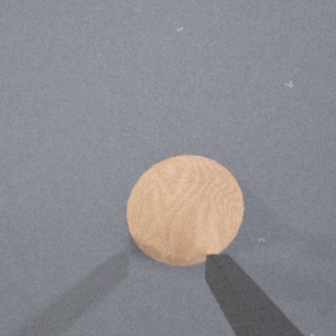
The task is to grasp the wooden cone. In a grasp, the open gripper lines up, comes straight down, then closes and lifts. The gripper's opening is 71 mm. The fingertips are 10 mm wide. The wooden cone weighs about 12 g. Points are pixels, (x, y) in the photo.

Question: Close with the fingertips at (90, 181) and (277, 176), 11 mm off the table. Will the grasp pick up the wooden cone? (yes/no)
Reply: no
